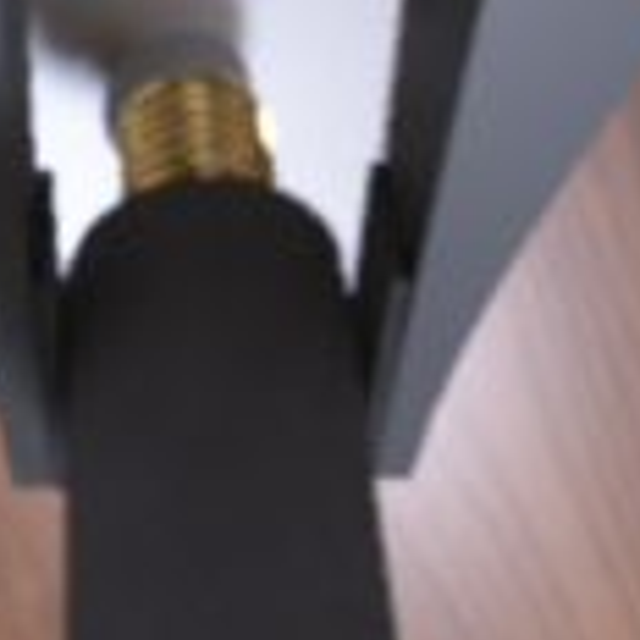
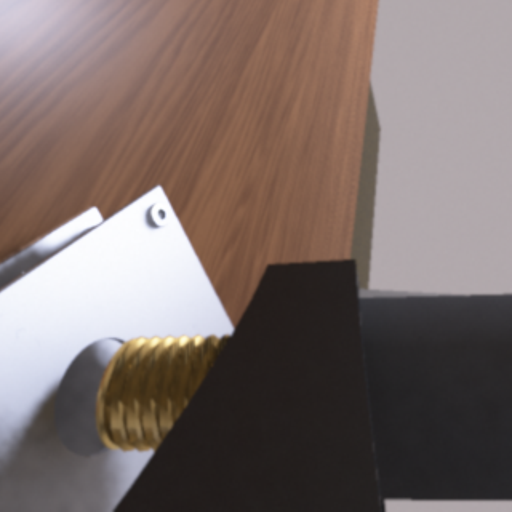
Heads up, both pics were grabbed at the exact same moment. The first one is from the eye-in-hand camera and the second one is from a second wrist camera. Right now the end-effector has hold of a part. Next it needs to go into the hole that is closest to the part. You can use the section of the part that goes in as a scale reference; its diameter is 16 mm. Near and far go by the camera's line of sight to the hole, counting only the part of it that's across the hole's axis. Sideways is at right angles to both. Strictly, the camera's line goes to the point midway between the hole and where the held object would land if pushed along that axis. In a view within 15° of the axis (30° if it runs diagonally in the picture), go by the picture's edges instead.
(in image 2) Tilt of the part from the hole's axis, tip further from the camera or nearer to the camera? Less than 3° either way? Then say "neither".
Nearer
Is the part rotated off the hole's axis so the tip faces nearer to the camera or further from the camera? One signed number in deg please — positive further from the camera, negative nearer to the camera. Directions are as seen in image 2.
-18
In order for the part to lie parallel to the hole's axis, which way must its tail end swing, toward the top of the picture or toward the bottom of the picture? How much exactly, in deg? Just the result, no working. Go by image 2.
Up, 5°
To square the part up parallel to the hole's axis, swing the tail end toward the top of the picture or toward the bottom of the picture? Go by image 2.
Up
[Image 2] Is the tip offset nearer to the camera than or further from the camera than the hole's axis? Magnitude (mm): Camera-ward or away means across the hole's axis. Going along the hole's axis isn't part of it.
0.0 mm
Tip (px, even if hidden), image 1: (194, 130)
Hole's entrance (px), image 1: (178, 106)
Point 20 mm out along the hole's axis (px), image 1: (243, 204)
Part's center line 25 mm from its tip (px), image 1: (206, 304)
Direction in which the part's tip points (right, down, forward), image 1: [-0.03, -0.74, 0.67]
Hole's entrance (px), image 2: (103, 392)
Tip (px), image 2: (125, 390)
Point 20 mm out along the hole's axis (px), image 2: (195, 382)
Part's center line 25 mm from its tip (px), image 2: (273, 388)
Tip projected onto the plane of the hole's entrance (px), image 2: (103, 392)
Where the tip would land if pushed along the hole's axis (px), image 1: (178, 106)
